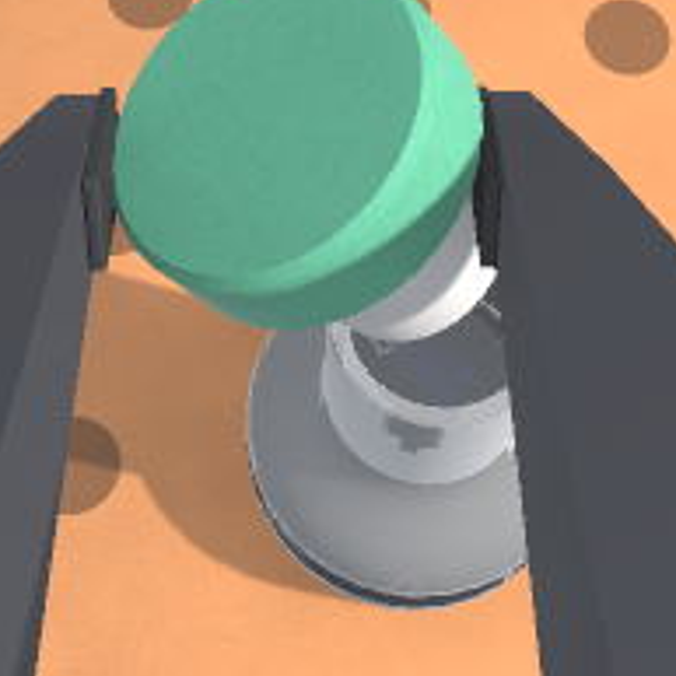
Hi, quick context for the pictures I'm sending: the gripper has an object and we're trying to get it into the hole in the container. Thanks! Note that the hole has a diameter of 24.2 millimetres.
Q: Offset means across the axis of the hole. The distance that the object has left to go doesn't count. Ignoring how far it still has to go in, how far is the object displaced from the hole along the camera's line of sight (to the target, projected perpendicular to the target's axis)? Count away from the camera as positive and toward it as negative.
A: -9 mm

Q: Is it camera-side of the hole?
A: Yes.

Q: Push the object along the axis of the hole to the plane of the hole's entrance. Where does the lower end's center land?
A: (390, 373)

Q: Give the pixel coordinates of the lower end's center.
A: (412, 244)

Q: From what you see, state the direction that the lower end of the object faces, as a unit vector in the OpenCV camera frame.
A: [0.45, 0.45, 0.77]

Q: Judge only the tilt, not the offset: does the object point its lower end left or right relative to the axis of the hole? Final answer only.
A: Right

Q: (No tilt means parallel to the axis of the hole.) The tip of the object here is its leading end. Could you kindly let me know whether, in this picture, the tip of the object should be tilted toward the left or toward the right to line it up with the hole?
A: The tip should be tilted toward the left.

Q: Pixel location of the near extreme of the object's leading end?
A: (393, 341)
